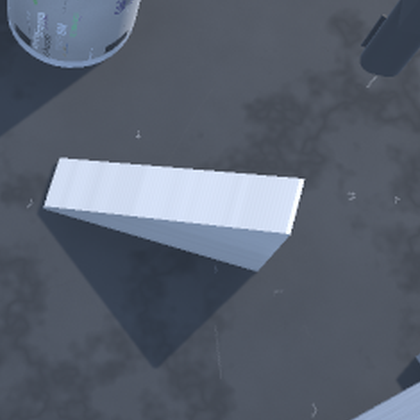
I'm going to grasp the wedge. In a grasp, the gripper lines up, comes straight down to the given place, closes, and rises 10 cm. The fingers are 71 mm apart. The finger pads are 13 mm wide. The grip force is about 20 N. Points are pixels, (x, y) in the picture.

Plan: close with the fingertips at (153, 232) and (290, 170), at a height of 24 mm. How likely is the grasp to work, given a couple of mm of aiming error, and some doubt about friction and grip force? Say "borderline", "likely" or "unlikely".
borderline
